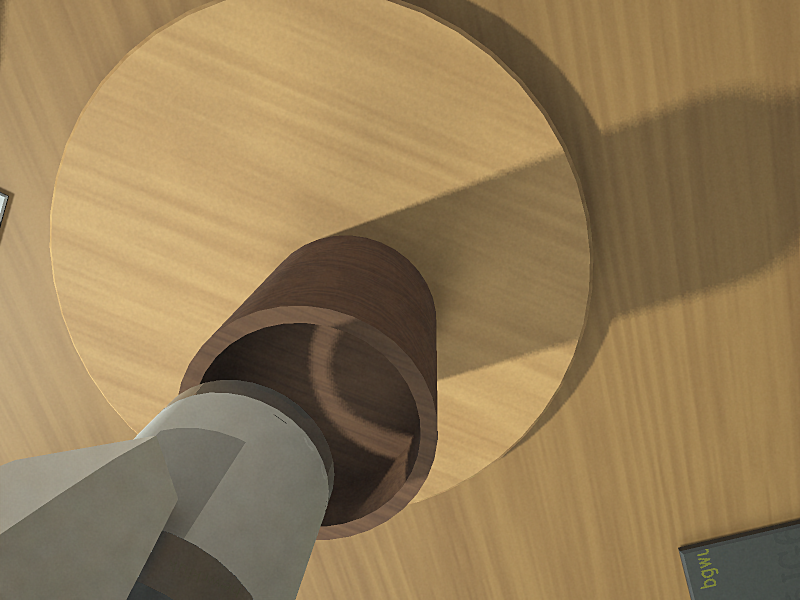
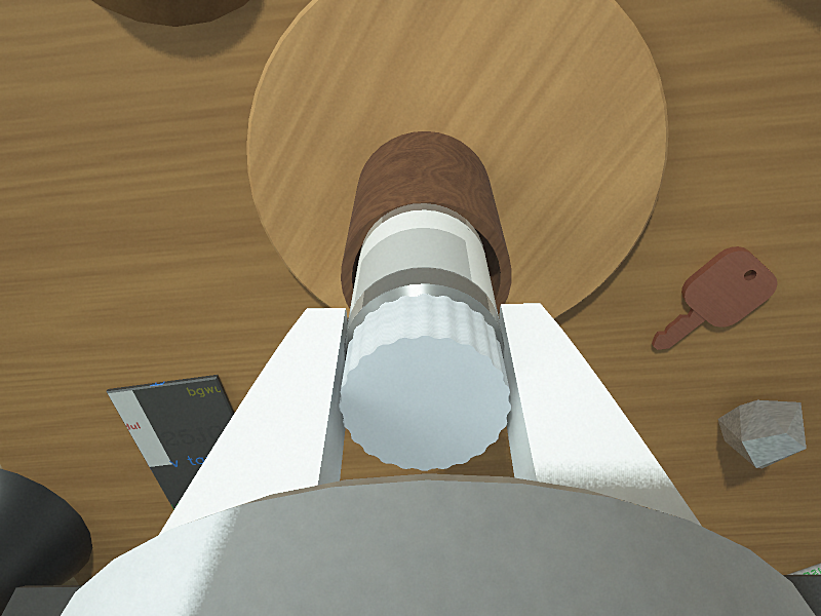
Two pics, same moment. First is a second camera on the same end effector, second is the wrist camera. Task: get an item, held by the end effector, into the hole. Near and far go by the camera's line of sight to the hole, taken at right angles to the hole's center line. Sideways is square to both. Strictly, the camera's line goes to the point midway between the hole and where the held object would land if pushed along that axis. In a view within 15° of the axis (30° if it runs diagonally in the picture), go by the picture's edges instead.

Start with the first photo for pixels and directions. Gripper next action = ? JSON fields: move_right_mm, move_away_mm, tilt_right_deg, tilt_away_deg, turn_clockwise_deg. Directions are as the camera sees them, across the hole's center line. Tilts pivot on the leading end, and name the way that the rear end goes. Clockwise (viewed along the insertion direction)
{"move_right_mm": 6.4, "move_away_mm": -5.6, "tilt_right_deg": 2, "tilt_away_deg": -2, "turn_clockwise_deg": 0}
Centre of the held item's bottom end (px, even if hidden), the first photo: [246, 457]
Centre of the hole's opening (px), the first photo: [306, 430]
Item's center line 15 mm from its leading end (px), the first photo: [204, 525]
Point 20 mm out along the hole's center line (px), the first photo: [273, 515]
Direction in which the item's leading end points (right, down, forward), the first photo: [0.10, -0.31, 0.94]
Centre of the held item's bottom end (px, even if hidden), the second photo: [422, 258]
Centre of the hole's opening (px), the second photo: [426, 281]
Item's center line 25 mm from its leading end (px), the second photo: [423, 317]
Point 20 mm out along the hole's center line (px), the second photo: [427, 331]
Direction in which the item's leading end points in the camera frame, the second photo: [0.01, -0.50, 0.86]
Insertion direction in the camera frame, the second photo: [0.01, -0.55, 0.84]
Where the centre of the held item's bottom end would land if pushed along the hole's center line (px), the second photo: [422, 249]
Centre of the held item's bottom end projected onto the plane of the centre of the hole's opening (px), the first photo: [254, 442]
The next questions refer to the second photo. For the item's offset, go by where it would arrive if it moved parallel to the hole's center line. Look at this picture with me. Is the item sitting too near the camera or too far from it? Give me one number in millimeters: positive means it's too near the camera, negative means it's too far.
+8.4 mm
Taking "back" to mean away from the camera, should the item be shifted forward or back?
back
